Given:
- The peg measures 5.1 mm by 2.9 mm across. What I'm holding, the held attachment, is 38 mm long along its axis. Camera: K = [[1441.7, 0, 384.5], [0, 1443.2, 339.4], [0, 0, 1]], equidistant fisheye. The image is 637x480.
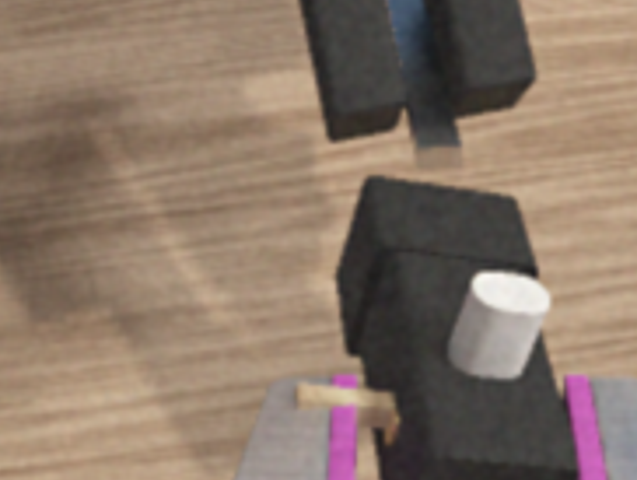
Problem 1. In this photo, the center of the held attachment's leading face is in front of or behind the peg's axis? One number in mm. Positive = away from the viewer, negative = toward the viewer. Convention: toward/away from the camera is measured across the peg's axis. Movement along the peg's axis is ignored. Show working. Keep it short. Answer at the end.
Leading end at (424, 237), peg at (439, 158)
Gap along the axis ≈ 17.5 mm
Pushed straight on, it lands at (407, 145)
Its miss has a component of 19.5 px toward the viewer
Scale that way ≈ 7.41 px/mm
Offset = 19.5 / 7.41 = 2.6 mm
=> -2.6
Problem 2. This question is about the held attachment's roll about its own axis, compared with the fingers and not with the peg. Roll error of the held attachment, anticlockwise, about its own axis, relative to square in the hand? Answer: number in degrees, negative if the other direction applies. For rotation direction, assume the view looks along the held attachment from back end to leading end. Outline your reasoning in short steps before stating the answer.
Across its leading end, its midline runs from (347, 227) to (499, 248)
Square in the fingers, that would run from (345, 243) to (502, 232)
So it's rolled about 15° clockwise
=> -15
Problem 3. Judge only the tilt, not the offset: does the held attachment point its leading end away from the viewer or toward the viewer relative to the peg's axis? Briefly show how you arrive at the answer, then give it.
If it were straight, the held attachment would be seen about 37° from end-on
It's seen about 39° from end-on
Its back end leans 39 - 37 = 2° away from the viewer, so its leading end points toward the viewer
=> Toward
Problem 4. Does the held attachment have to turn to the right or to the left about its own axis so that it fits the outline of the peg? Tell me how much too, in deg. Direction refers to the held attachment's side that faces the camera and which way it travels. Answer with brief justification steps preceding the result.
Across its leading end, its midline runs from (347, 227) to (499, 248)
Matched to the peg, that would run from (345, 243) to (502, 232)
So it's rolled about 15° to the right
=> Left, 15 degrees
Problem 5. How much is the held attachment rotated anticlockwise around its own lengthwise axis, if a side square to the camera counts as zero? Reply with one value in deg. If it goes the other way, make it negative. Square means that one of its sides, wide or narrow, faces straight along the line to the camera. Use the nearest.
-25
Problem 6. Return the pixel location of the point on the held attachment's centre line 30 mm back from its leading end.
(471, 451)
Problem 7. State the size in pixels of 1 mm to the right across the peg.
8.9
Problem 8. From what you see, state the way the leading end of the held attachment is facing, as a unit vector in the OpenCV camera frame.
[-0.11, -0.67, 0.74]
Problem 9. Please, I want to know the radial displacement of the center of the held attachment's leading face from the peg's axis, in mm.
4.2 mm
